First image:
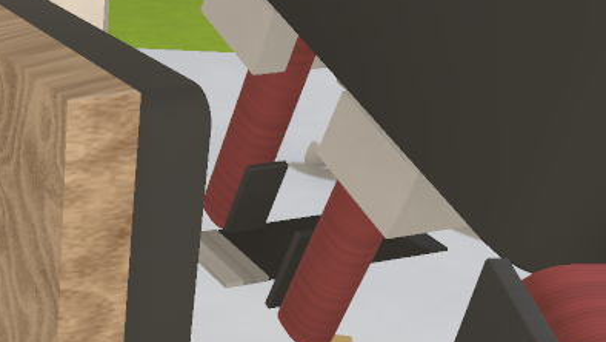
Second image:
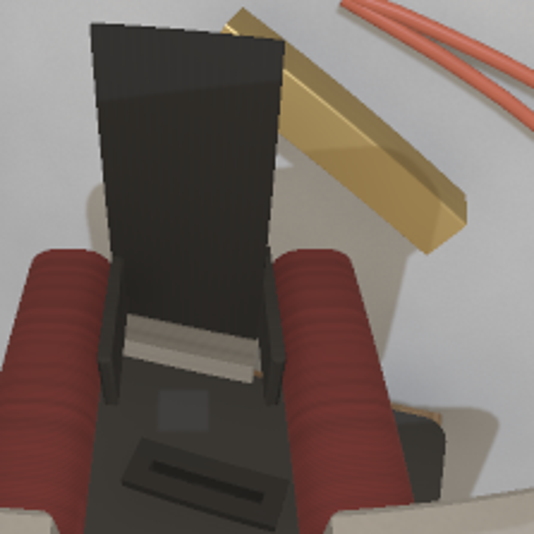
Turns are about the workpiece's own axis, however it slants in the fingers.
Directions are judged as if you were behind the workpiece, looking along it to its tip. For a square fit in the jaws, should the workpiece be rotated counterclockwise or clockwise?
counterclockwise
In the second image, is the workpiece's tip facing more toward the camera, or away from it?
away
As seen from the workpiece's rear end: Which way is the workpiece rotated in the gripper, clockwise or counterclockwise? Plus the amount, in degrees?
clockwise, 16°
